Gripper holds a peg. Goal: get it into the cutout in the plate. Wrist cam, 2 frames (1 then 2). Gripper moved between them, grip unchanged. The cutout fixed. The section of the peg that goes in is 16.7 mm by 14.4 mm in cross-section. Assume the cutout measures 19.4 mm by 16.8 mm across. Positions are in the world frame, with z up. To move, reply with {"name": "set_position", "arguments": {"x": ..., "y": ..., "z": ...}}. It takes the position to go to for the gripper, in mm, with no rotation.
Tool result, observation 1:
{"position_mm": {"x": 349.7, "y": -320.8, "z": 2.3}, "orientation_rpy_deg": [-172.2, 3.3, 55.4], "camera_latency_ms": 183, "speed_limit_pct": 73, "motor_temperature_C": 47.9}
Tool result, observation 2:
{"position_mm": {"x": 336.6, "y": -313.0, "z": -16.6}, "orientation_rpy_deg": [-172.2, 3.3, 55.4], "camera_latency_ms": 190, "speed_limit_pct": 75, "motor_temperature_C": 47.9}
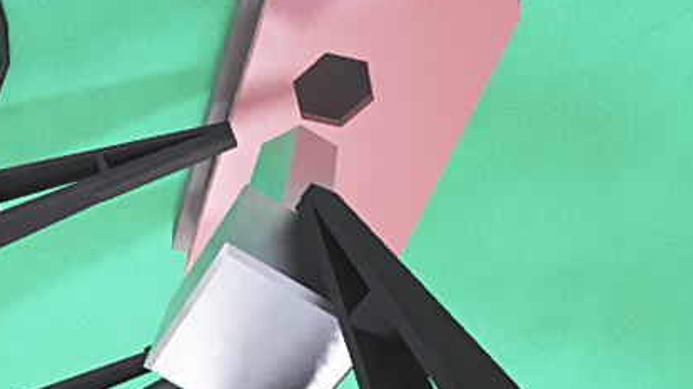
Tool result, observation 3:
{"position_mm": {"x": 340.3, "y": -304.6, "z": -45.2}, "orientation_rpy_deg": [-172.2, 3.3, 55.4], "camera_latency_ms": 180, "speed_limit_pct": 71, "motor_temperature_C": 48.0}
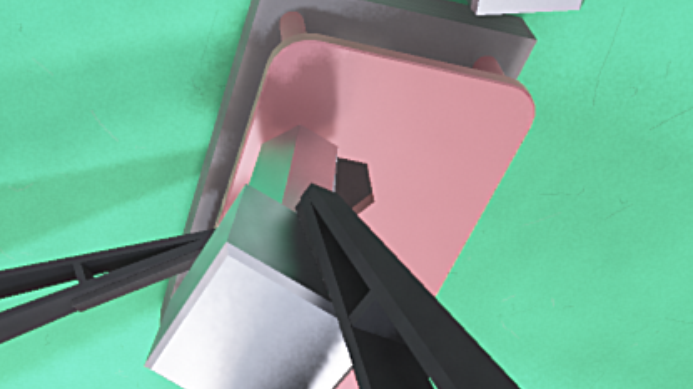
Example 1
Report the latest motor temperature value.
48.0 C

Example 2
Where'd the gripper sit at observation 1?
{"x": 349.7, "y": -320.8, "z": 2.3}

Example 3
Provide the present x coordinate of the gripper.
340.3 mm

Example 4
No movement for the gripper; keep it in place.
{"name": "set_position", "arguments": {"x": 340.3, "y": -304.6, "z": -45.2}}
